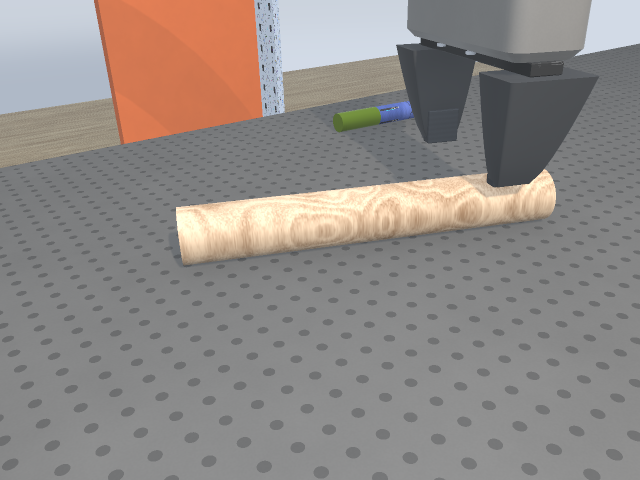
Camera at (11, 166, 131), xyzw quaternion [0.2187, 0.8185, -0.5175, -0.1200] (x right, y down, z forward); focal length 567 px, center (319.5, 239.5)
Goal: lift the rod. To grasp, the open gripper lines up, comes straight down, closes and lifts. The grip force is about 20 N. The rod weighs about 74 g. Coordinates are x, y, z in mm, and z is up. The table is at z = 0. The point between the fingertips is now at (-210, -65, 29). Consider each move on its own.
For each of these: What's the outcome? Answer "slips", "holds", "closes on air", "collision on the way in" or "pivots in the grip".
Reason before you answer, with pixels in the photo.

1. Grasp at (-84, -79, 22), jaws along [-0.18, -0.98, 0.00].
Open fingertips: (241, 187) and (274, 240)
Their height above the table: 22 mm
Way in: clear.
The fingers overlap it by 7 mm from their tips.
They meet a corner or a slope.
That's too steep for friction to hold.
Answer: slips

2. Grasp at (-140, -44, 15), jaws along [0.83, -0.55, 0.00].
Open fingertips: (314, 222) and (462, 223)
Their height above the table: 15 mm
Way in: a finger hits the rod at (313, 194).
Answer: collision on the way in

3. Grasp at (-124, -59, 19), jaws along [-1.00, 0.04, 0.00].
Open fingertips: (277, 226) and (405, 197)
Their height above the table: 19 mm
Way in: a finger hits the rod at (424, 182).
Answer: collision on the way in

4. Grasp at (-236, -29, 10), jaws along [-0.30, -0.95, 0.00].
Open fingertips: (514, 180) and (588, 229)
Their height above the table: 10 mm
Way in: clear.
The fingers overlap it by 19 mm from their tips.
Width at the pads: 28 mm
Once gripped, the pads press on it head-on.
Weight: about 74 g
Center of mass: (371, 213), 96 mm horizontally from the middle of where it's gripped
The pads can hold that.
Answer: holds

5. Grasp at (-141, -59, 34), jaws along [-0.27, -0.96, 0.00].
Open fingertips: (353, 156) and (399, 203)
Their height above the table: 34 mm
Way in: clear.
Between the pads: nothing. They close 6 mm short of it.
Answer: closes on air

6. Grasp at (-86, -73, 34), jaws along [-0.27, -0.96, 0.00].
Open fingertips: (251, 168) and (273, 220)
Their height above the table: 34 mm
Way in: clear.
Between the pads: nothing. They close 5 mm short of it.
Answer: closes on air
